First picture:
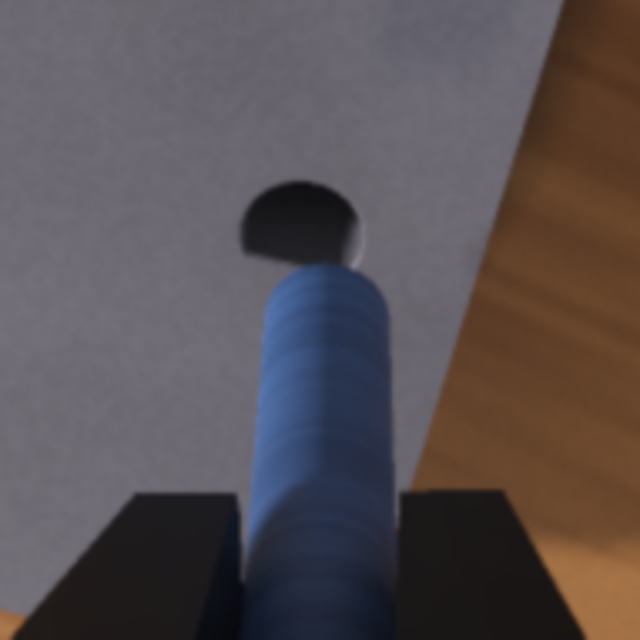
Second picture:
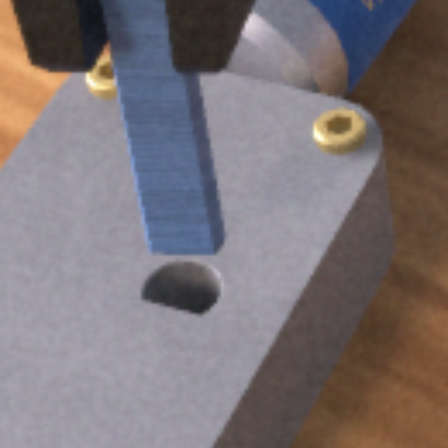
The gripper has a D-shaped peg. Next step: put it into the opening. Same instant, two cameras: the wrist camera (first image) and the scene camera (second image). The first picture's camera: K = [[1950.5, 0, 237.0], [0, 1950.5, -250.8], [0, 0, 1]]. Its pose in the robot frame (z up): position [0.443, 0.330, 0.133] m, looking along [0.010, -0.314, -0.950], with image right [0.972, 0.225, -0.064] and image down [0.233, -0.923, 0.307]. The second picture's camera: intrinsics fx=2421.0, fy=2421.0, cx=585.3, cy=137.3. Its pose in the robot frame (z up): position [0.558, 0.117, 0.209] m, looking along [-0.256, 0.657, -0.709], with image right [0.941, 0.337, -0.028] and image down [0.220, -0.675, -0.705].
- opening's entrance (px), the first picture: (302, 235)
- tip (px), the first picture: (327, 316)
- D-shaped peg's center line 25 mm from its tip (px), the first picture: (321, 581)
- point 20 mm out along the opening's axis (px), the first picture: (291, 422)
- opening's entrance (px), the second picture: (182, 290)
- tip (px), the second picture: (187, 241)
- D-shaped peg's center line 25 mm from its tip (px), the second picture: (153, 57)
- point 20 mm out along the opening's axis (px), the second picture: (153, 157)
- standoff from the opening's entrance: 8.5 mm
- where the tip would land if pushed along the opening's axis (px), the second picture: (198, 295)
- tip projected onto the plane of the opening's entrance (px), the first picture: (330, 244)
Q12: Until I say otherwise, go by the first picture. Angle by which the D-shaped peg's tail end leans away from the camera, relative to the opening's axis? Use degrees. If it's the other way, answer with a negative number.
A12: -2
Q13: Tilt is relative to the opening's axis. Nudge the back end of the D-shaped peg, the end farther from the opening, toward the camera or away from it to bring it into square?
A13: Away from it
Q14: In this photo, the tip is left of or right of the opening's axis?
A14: right
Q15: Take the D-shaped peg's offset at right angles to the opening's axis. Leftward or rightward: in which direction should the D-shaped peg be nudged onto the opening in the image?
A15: Leftward
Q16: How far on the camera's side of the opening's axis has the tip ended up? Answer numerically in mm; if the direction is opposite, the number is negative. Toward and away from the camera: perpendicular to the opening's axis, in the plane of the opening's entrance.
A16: -0.5
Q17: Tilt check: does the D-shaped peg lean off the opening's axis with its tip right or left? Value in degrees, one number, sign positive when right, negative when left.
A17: 0
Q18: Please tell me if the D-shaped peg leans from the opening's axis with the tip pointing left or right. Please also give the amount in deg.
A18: 0°
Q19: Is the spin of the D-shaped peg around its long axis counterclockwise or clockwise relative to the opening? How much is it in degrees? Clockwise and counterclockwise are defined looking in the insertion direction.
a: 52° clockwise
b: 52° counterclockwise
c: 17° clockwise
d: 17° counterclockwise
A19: d
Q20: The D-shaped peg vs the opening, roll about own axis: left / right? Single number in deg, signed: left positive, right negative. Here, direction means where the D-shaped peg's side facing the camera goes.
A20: +17
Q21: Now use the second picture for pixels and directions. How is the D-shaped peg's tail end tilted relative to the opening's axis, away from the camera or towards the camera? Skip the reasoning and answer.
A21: away
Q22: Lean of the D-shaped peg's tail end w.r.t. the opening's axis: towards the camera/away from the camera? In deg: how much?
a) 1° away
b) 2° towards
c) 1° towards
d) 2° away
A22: d
